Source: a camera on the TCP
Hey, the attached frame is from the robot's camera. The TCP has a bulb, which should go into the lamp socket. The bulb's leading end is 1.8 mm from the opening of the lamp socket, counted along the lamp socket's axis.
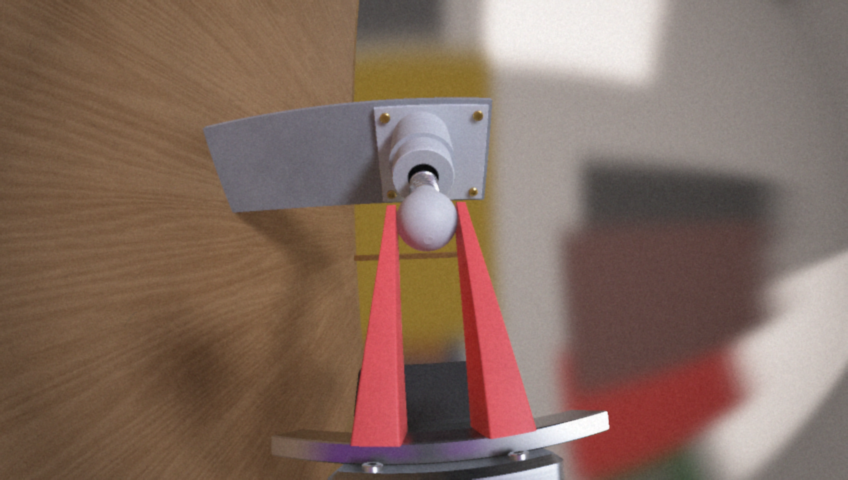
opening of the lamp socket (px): (423, 177)
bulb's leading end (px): (423, 183)
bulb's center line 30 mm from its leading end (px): (427, 229)
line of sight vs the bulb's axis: 30°
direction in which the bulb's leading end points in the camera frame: [-0.04, -0.63, 0.78]
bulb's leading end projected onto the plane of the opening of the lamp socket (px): (423, 181)
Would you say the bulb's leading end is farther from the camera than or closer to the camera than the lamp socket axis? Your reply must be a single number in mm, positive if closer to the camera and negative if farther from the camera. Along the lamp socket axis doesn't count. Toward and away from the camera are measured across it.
-1.8
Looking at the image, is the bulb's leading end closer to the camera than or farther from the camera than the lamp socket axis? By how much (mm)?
farther, 1.8 mm
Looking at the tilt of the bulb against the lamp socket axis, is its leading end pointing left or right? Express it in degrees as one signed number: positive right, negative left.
-1
